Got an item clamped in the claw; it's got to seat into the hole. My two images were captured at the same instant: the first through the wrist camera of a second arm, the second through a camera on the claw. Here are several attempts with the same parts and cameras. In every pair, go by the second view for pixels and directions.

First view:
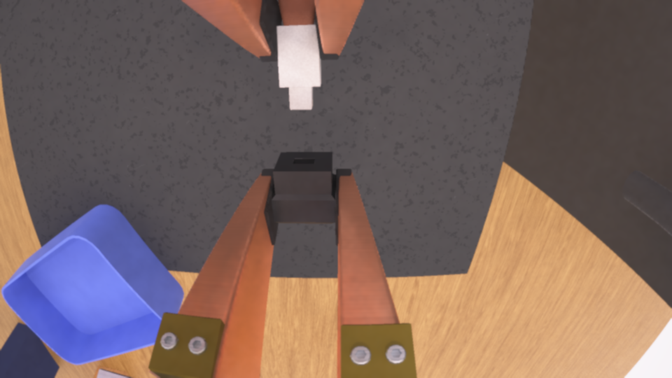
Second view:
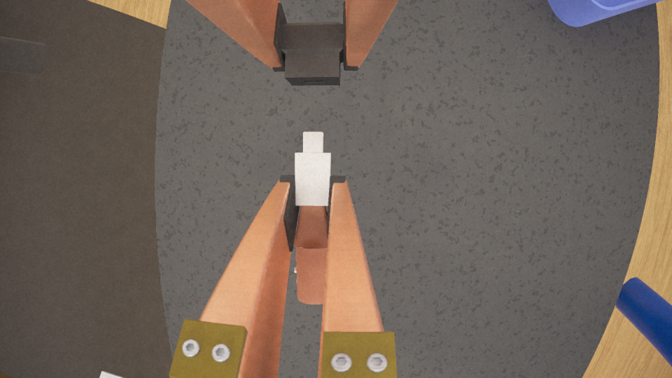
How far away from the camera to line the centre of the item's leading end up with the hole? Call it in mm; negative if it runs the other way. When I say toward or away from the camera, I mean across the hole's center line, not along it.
0.0
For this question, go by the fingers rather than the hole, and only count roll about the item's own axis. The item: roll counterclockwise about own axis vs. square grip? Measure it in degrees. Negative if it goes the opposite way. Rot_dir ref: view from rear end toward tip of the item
0
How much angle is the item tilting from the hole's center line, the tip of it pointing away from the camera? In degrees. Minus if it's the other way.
0
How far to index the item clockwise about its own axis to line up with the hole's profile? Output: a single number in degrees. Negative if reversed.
0
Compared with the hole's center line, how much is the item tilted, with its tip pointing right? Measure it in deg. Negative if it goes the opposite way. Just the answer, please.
0
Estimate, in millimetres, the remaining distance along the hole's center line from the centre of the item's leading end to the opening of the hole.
22.0 mm

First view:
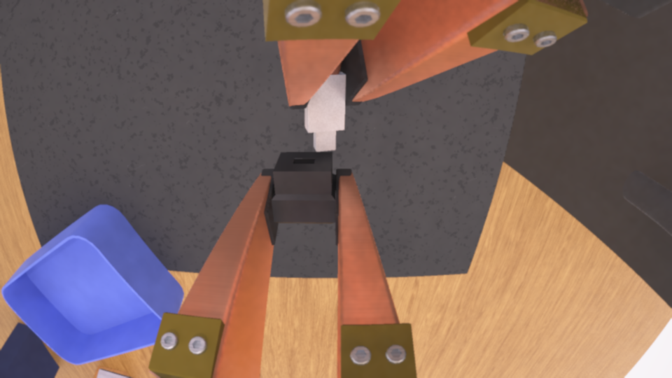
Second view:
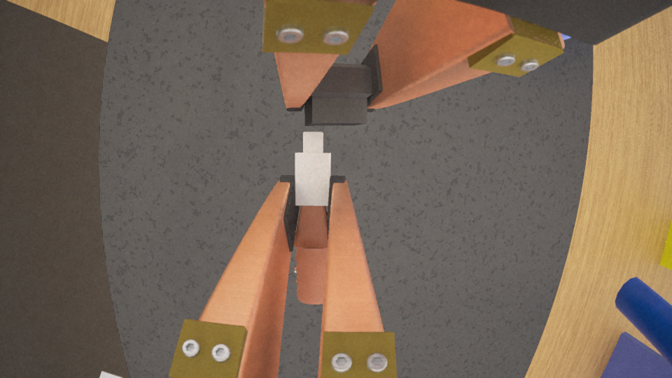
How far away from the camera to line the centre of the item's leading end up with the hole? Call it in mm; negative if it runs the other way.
-4.0
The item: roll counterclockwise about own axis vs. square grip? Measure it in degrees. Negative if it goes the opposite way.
0
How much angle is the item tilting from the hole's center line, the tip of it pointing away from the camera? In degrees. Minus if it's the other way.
0
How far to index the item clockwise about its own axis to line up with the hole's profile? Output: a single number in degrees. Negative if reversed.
+16
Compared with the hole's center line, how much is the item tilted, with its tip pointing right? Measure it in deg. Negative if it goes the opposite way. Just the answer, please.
+1
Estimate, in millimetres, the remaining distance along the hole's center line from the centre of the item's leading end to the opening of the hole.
2.9 mm

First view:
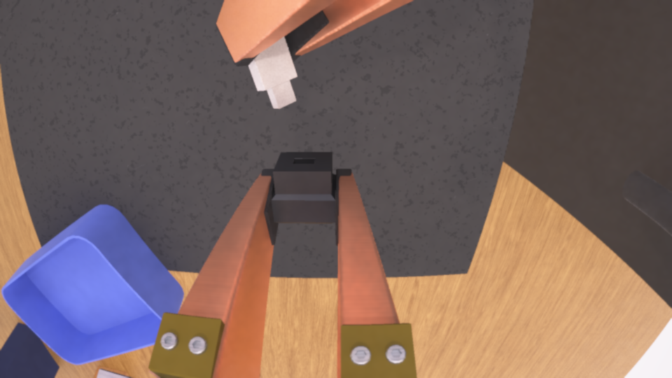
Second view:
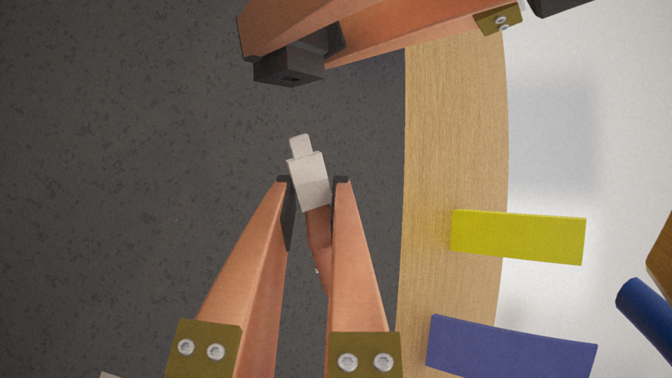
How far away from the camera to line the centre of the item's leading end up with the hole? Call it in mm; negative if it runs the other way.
-7.8
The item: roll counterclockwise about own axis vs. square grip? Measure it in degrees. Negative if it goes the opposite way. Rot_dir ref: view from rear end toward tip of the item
-19
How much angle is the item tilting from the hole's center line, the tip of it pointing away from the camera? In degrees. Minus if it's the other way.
-12
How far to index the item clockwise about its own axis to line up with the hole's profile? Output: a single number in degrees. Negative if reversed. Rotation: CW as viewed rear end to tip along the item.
+39
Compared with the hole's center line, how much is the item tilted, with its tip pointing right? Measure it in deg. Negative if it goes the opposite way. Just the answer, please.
-11
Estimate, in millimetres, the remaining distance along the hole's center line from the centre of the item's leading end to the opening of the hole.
22.4 mm
